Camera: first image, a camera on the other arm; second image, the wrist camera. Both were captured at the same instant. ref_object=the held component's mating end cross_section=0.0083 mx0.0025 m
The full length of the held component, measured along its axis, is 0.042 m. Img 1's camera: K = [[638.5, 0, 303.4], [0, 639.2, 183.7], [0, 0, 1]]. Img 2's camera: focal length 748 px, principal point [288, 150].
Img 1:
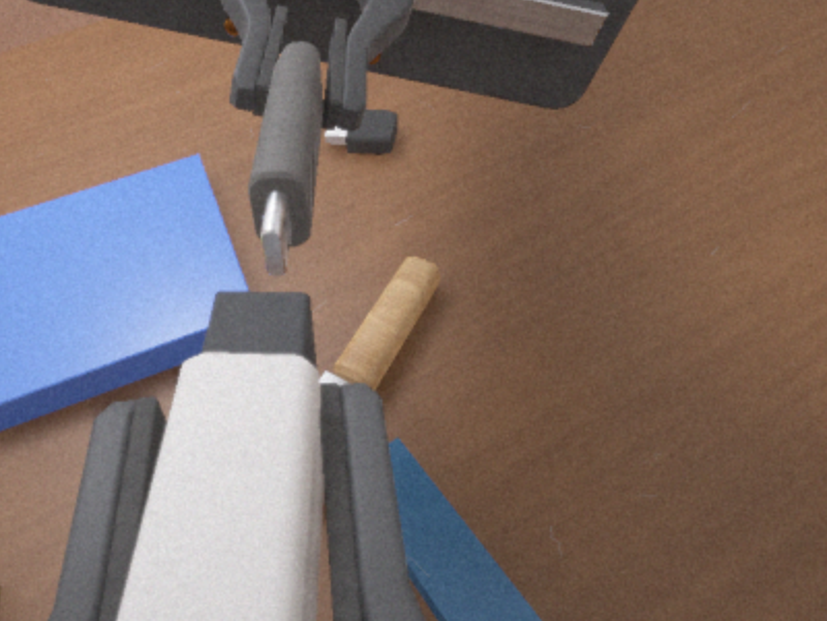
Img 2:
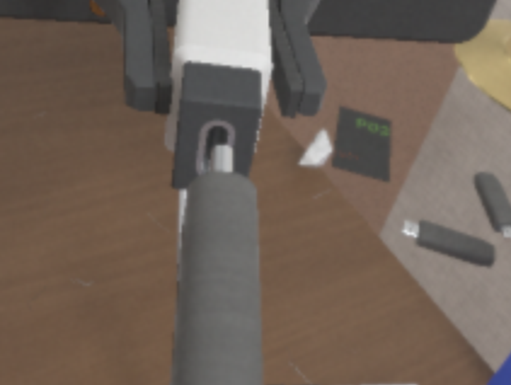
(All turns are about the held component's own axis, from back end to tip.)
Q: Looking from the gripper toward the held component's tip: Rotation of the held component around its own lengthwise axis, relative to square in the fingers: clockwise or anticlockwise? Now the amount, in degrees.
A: clockwise, 15°
